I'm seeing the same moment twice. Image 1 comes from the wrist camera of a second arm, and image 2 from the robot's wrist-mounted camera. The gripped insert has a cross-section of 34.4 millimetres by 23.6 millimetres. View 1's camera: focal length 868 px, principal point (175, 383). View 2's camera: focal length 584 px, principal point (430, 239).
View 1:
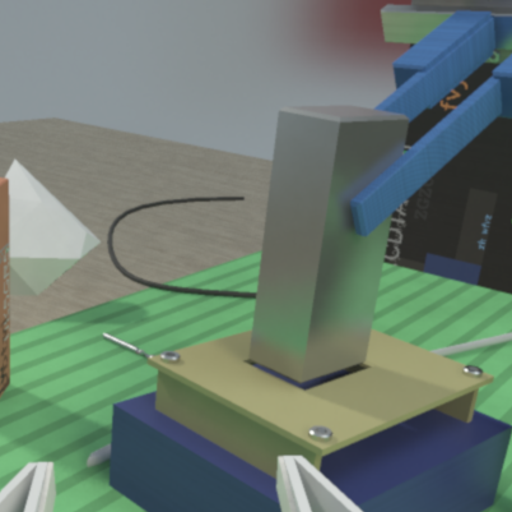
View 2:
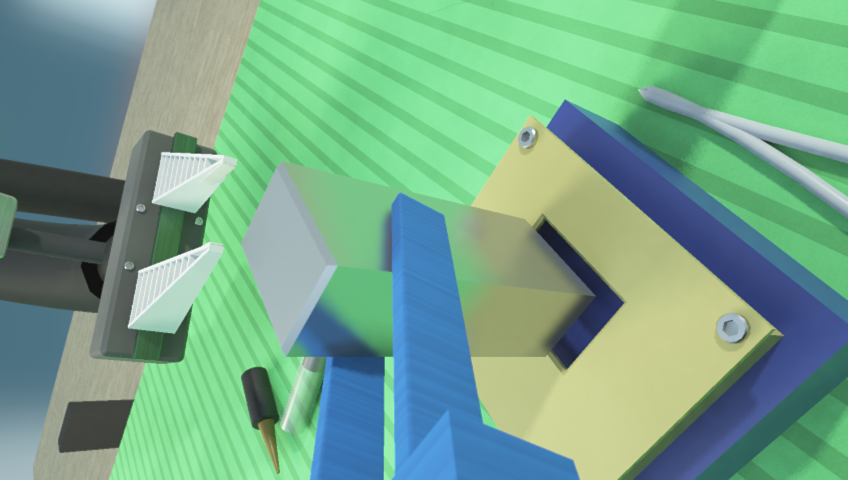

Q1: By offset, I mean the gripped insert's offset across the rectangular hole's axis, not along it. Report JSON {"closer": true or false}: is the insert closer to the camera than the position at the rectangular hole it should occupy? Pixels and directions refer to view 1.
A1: {"closer": true}
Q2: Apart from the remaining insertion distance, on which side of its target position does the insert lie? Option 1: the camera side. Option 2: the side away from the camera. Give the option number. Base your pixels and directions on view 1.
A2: 1
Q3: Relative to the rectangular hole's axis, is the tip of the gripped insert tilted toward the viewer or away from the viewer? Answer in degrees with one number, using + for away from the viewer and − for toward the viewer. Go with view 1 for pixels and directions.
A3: -1
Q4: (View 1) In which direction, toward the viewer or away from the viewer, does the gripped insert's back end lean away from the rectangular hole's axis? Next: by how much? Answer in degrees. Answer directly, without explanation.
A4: Away, 1°
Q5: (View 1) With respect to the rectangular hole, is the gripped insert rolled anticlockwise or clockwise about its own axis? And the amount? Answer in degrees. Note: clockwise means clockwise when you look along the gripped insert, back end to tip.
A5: 0°
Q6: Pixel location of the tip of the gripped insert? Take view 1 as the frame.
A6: (307, 363)
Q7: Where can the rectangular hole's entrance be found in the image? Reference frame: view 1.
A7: (310, 363)
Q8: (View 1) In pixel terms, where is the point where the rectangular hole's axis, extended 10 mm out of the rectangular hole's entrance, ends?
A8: (314, 336)
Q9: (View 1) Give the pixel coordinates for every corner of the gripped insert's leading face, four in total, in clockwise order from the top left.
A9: (253, 362), (313, 344), (360, 363), (300, 383)
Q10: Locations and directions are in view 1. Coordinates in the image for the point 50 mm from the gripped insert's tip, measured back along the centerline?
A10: (328, 219)
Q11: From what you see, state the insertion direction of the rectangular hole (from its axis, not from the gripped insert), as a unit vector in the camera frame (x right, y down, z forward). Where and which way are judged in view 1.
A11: [-0.07, 0.91, 0.41]
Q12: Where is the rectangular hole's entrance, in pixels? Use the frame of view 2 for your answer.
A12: (552, 291)
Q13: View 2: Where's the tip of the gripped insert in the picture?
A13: (537, 285)
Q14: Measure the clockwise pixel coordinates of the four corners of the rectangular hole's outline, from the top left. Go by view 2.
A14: (542, 217), (622, 302), (563, 371), (495, 282)
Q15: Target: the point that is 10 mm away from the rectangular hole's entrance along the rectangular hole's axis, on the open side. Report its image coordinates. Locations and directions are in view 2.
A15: (530, 288)
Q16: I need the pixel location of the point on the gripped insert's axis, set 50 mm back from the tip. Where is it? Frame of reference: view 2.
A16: (407, 269)
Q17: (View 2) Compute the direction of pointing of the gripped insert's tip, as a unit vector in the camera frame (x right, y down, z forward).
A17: [0.75, 0.13, 0.65]
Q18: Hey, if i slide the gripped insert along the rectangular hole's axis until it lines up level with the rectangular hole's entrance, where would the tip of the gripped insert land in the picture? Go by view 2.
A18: (541, 286)
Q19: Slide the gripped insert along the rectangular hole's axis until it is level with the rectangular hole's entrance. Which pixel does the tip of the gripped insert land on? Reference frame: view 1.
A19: (306, 367)
